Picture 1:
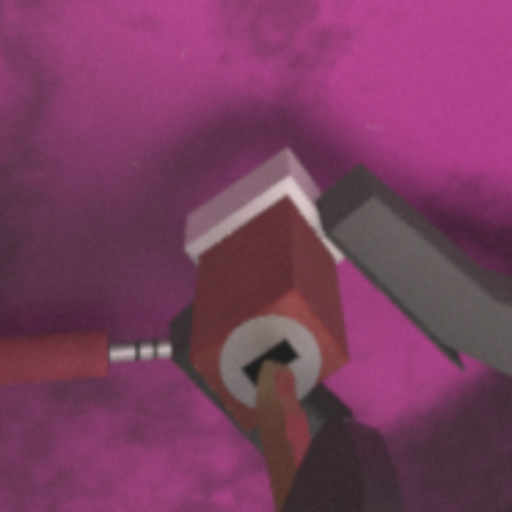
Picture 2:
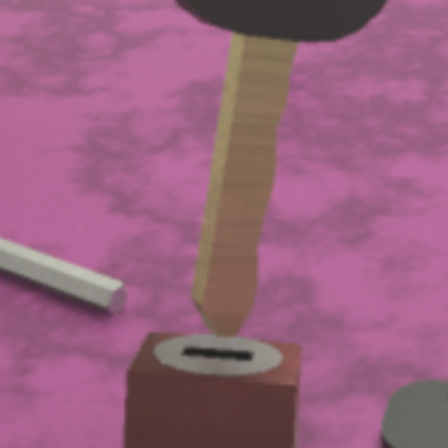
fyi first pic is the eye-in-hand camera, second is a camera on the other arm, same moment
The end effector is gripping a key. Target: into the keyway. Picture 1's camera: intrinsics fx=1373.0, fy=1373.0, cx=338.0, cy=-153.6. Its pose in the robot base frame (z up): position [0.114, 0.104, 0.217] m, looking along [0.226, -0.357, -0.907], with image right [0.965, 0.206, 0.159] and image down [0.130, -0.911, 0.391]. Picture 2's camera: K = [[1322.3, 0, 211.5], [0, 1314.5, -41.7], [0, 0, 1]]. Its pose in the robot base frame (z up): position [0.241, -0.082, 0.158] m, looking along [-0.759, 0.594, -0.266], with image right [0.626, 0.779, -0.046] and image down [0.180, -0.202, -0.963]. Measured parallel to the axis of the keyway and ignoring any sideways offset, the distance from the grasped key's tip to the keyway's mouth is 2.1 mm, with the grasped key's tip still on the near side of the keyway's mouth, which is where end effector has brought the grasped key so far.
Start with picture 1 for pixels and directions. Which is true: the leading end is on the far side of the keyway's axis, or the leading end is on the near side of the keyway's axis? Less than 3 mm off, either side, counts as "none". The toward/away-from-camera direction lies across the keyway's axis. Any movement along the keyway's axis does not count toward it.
none

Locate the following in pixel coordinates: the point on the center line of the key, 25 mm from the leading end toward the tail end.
[297, 482]

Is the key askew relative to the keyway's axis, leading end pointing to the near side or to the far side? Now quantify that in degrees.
far side, 3°

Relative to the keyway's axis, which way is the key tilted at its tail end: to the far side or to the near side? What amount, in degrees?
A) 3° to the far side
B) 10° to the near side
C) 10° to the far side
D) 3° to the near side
D

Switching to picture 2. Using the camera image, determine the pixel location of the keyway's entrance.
[217, 354]

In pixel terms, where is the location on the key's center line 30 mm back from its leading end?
[269, 24]

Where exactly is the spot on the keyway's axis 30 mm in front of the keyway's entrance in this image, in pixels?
[233, 42]

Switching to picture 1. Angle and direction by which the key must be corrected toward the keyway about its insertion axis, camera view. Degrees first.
32° clockwise

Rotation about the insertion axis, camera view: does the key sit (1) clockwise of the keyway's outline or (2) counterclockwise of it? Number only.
2

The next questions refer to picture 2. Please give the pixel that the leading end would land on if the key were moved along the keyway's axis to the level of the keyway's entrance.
[219, 354]

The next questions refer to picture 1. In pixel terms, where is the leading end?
[272, 370]

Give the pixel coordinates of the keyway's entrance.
[270, 362]

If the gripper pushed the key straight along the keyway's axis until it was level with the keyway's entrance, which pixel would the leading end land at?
[271, 361]

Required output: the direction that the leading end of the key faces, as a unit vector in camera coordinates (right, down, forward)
[-0.15, -0.08, 0.98]

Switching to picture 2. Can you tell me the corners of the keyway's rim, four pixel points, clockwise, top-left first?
[184, 346], [254, 352], [252, 362], [180, 356]

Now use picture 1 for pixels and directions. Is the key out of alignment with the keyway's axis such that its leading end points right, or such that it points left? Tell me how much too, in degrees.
left, 5°

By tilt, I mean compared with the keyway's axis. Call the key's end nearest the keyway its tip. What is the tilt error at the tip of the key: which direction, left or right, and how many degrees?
Left, 5°

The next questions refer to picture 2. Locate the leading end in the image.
[221, 332]
